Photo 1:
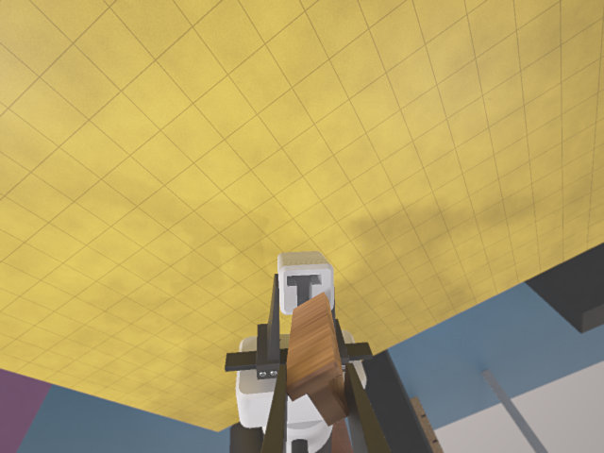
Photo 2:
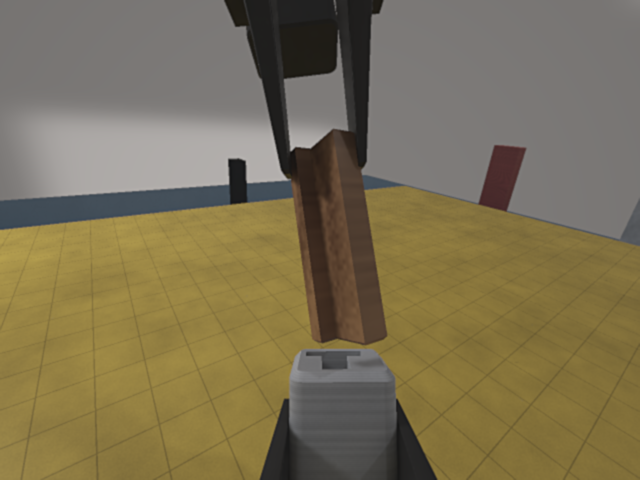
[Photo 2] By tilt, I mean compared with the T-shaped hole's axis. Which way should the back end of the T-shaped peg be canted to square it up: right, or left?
It should be canted right.
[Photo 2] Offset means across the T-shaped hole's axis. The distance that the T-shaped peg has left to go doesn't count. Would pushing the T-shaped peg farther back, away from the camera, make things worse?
No
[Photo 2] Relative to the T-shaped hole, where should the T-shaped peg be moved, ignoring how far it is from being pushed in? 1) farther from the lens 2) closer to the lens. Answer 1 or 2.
1
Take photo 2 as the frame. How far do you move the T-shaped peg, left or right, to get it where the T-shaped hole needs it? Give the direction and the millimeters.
7.1 mm left
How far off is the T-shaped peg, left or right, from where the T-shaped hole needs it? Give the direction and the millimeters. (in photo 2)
7.1 mm right
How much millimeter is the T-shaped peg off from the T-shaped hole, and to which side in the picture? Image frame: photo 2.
7.1 mm to the right
